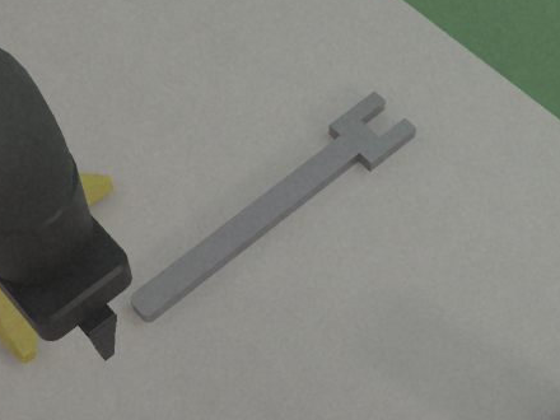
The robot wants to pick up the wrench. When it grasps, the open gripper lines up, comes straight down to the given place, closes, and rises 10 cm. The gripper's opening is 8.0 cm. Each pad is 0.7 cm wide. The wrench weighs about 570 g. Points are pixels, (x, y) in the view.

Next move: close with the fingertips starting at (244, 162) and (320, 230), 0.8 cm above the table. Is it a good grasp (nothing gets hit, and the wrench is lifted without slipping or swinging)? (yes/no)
yes
